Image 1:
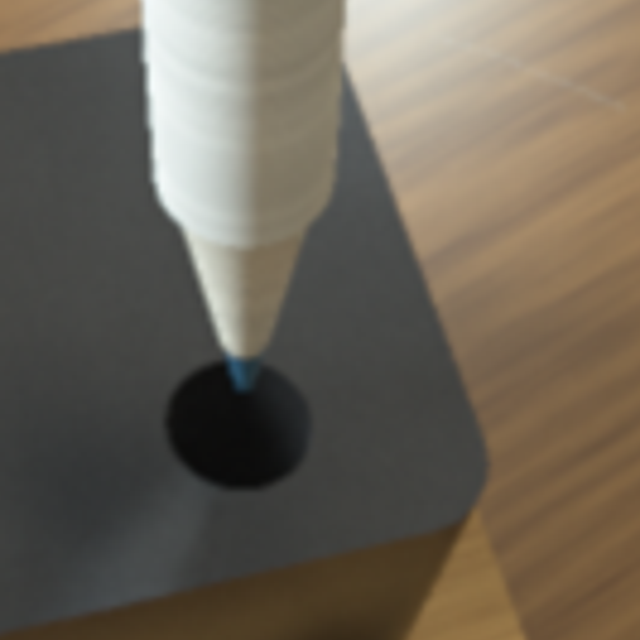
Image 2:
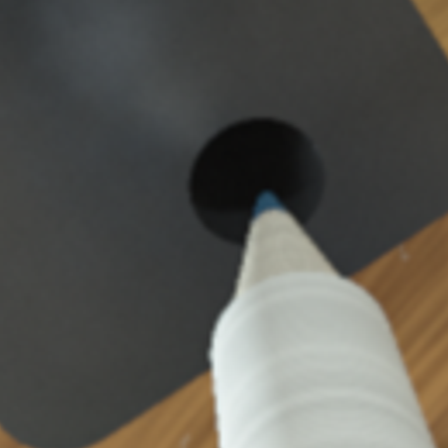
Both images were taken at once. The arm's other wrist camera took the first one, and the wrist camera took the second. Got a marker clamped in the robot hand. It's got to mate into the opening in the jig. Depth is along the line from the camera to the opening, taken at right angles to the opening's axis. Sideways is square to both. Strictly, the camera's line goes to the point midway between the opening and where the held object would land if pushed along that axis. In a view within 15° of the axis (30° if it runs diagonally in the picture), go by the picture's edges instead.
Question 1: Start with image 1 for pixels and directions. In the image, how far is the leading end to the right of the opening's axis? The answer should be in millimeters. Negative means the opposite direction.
-0.2
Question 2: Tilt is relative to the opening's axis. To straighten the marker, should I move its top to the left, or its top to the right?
Top to the right
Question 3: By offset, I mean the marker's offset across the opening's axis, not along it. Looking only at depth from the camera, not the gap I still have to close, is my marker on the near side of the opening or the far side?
It's on the far side.
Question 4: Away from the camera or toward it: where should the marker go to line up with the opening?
Toward it
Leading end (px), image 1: [245, 382]
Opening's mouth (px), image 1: [239, 424]
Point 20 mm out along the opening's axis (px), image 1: [258, 328]
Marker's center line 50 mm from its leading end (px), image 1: [245, 58]
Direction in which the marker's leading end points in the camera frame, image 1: [0.00, 0.34, 0.94]
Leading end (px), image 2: [266, 199]
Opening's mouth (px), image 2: [257, 183]
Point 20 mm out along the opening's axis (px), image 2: [292, 249]
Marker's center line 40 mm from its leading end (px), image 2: [307, 377]
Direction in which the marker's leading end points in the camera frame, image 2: [0.03, -0.38, 0.92]
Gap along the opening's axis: 7.6 mm
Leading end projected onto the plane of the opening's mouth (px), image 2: [254, 176]
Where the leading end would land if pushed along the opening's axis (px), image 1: [238, 417]
